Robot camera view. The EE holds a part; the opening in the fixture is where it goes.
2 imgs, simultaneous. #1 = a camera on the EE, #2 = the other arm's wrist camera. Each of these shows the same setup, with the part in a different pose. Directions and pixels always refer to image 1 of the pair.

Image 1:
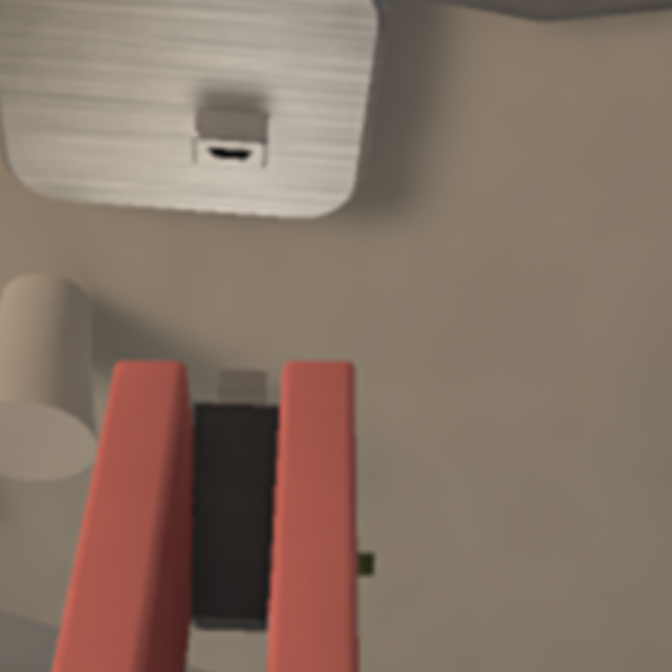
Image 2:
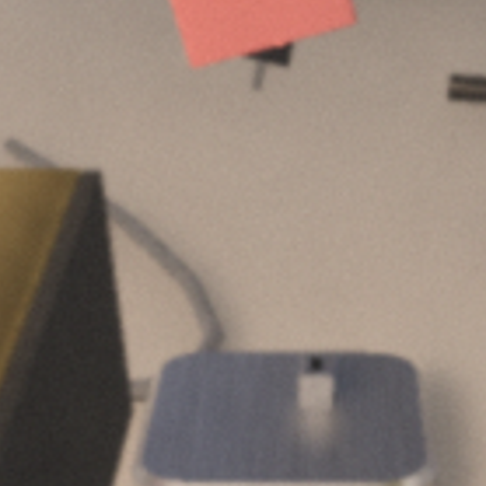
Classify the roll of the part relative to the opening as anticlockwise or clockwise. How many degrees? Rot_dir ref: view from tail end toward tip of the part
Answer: Anticlockwise, 3.5 degrees
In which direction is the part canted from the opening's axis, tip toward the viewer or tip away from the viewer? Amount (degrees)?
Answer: Toward, 13.6 degrees
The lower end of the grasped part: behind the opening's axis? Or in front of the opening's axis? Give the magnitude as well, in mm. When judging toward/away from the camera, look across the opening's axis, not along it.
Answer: In front, 8.6 mm
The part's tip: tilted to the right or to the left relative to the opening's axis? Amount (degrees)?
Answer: Right, 0.2 degrees
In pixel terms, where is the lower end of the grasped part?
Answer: x=243, y=372

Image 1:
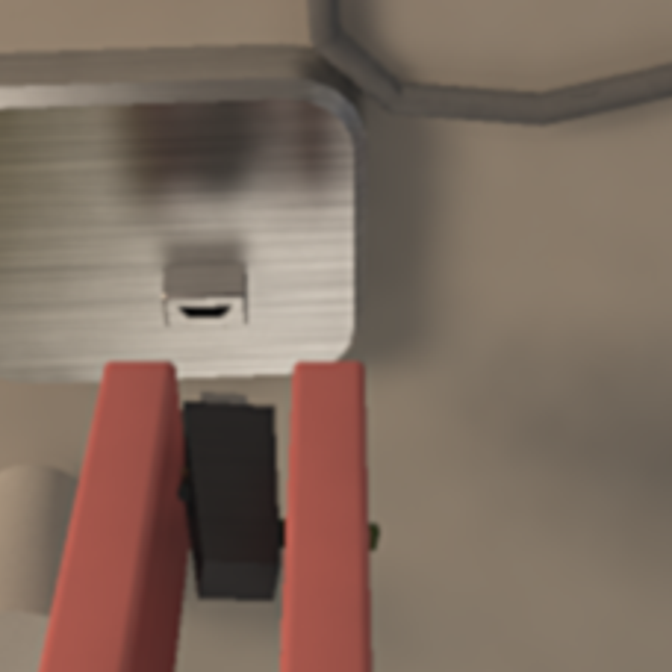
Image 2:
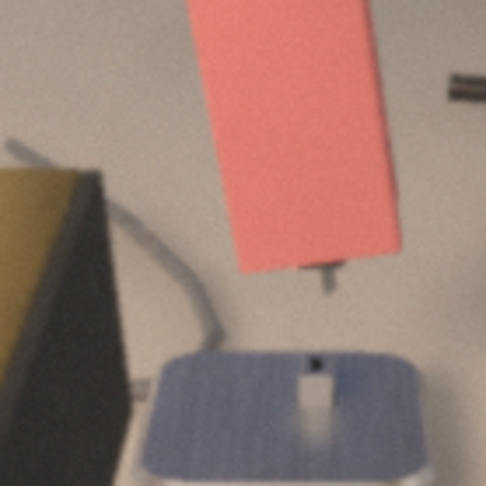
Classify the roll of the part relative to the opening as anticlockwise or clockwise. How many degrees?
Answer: Clockwise, 11.1 degrees
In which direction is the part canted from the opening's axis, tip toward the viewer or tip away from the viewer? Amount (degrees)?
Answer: Away, 7.9 degrees
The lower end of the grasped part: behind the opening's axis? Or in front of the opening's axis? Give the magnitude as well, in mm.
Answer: Behind, 2.0 mm
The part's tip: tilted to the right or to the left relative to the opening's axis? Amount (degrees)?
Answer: Left, 3.2 degrees
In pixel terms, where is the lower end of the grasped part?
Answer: x=222, y=397

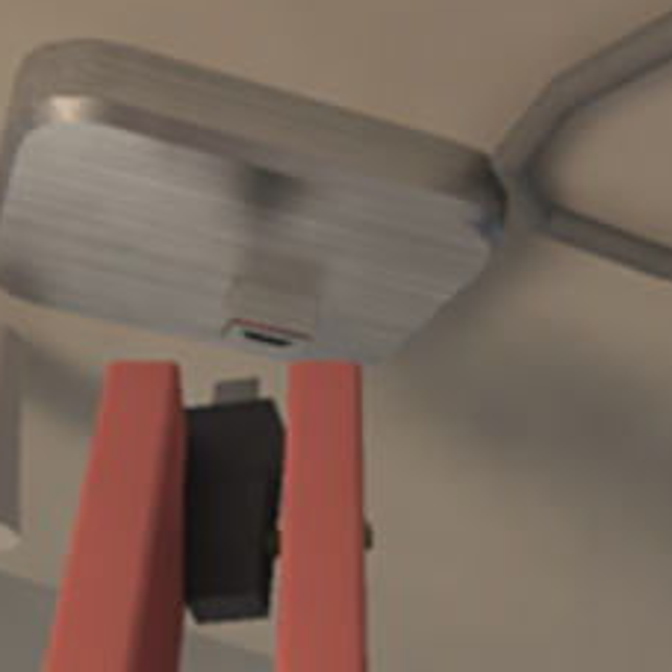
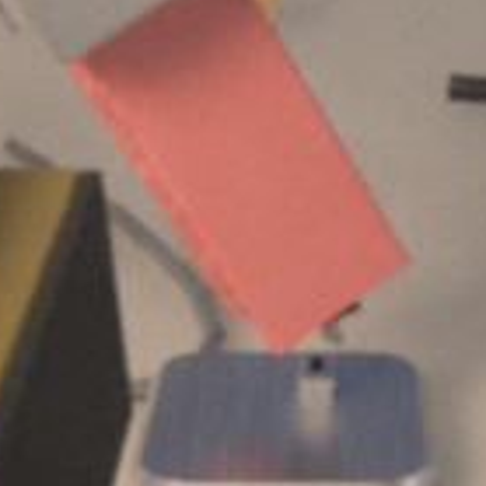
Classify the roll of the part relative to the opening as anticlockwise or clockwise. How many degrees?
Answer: Anticlockwise, 31.5 degrees
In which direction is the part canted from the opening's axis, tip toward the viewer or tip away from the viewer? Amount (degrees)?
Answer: Away, 14.6 degrees
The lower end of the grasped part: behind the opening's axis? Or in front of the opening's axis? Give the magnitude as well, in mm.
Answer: Behind, 2.1 mm
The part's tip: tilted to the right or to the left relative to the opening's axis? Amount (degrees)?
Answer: Left, 3.3 degrees
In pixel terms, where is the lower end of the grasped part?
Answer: x=238, y=382

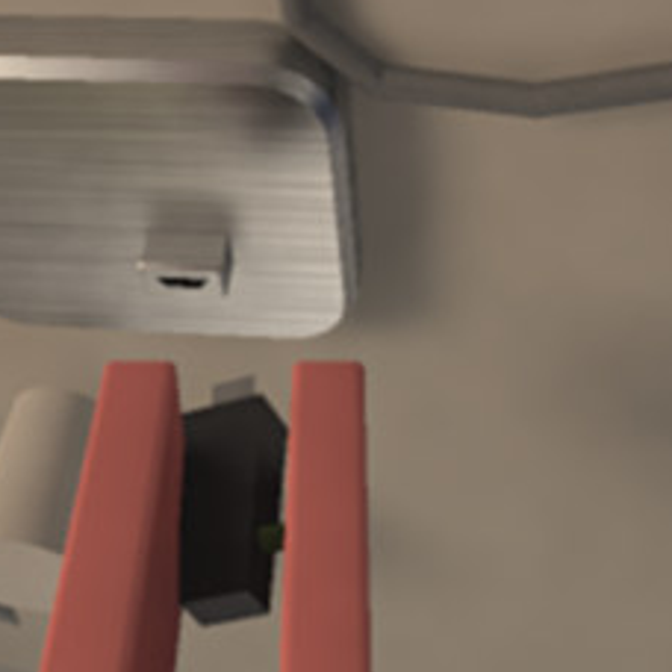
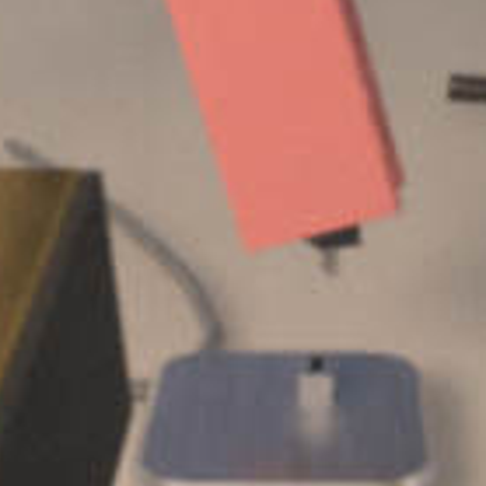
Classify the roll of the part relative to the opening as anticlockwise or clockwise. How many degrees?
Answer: Anticlockwise, 18.4 degrees
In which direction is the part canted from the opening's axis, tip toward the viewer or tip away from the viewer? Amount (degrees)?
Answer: Away, 3.1 degrees
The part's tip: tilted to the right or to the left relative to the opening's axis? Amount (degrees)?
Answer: Left, 5.8 degrees
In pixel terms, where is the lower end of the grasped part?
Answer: x=236, y=382

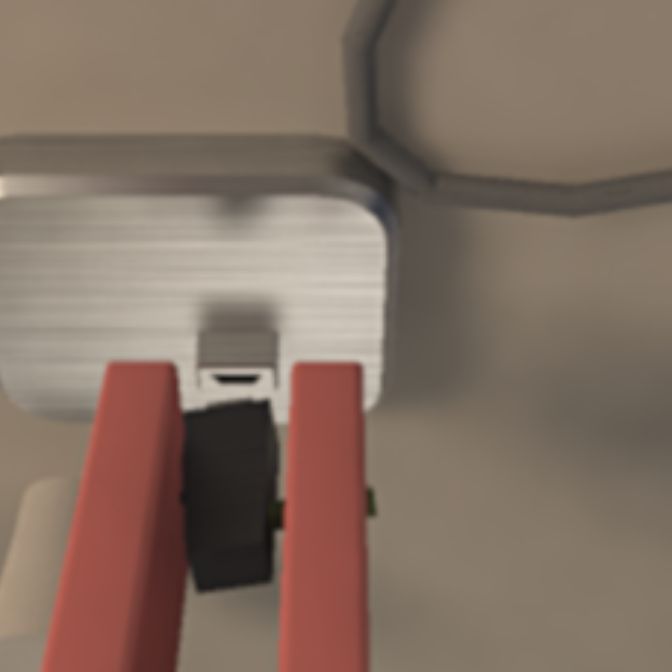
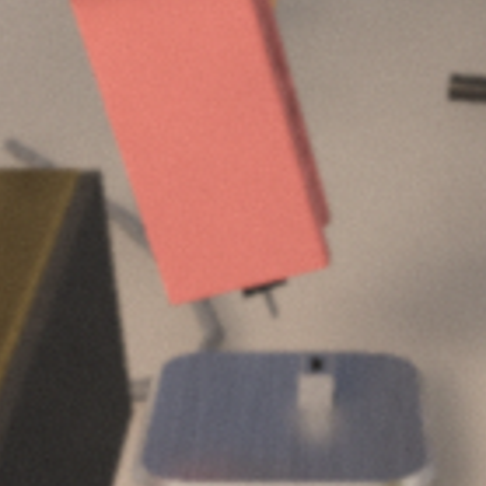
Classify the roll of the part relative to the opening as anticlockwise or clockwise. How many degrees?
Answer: Anticlockwise, 7.3 degrees
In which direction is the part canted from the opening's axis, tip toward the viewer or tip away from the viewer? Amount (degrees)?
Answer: Away, 19.8 degrees
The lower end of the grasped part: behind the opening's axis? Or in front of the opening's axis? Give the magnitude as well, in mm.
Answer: In front, 6.0 mm
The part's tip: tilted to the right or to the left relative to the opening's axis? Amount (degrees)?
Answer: Left, 1.5 degrees
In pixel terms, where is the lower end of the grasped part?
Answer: x=230, y=403

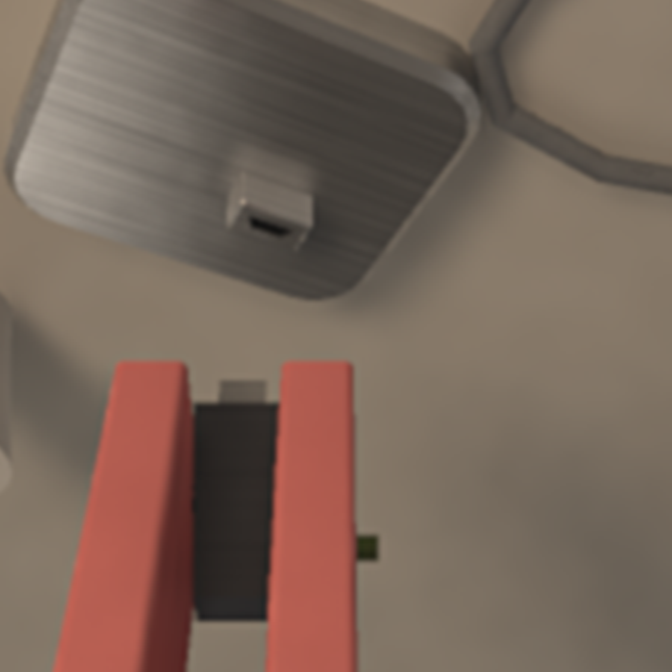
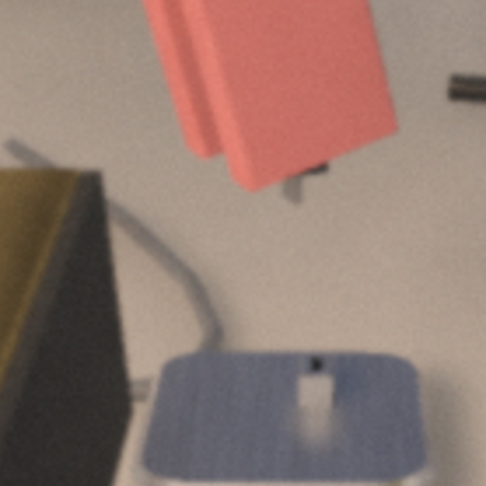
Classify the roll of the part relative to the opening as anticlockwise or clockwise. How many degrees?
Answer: Anticlockwise, 26.1 degrees
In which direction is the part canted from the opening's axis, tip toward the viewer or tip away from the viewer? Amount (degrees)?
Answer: 0.0 degrees
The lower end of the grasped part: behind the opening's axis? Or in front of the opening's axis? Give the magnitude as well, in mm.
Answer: In front, 4.5 mm
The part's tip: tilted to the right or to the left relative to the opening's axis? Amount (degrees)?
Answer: 0.0 degrees
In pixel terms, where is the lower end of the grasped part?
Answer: x=243, y=382
